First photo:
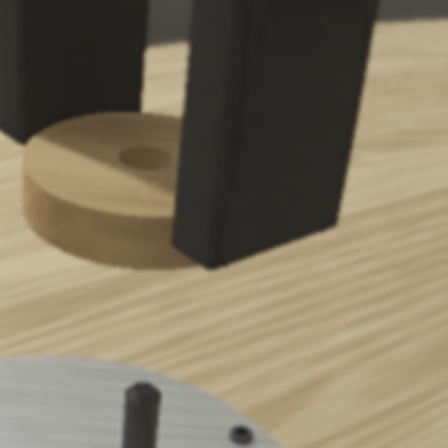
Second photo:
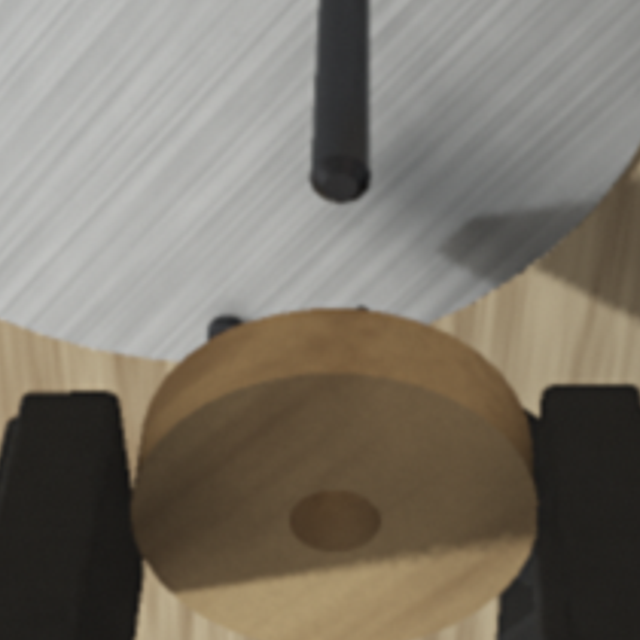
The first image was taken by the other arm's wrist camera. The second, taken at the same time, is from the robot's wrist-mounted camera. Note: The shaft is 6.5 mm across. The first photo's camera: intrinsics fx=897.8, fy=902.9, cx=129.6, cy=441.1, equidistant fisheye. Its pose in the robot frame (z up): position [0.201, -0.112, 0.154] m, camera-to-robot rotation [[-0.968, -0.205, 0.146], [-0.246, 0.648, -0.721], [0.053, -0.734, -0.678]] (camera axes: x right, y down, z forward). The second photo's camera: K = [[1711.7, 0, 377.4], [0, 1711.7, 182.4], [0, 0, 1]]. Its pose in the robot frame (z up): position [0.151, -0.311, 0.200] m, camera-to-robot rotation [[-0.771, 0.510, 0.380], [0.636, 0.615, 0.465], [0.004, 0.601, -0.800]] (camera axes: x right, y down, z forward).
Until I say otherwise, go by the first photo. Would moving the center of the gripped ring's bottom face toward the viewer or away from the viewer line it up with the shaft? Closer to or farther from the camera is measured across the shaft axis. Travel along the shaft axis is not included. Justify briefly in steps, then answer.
The first photo: leading end at (142, 208), shaft at (143, 387)
The second photo: leading end at (336, 452), shaft at (340, 187)
Let g be the gap along the axis, d the offset away from the first photo's camera, and s the offset to the right in the first photo
s ≈ -2.3 mm
In the first photo it looks 26.1 mm out along the axis: 0.78 g + 0.63 d + 0.01 s = 26.1
In the second photo it looks 23.8 mm out along the axis: 0.6 g - 0.48 d - 0.63 s = 23.8
Solving: g = 35.4 mm, d = -2.3 mm
Answer: Away
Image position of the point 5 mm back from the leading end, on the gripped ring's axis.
(144, 178)
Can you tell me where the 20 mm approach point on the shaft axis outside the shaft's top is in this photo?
(151, 289)
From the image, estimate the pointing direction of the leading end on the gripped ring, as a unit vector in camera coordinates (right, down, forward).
[-0.05, 0.73, 0.68]
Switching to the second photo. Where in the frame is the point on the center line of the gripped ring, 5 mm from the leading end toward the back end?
(335, 493)
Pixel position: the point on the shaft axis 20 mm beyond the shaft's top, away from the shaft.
(337, 313)
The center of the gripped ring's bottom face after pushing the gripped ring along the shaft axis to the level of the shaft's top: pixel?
(341, 210)
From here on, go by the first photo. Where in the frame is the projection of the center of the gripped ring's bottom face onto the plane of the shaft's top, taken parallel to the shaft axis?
(129, 394)
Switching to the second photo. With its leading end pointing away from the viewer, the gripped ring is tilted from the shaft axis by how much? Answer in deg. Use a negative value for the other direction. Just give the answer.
0
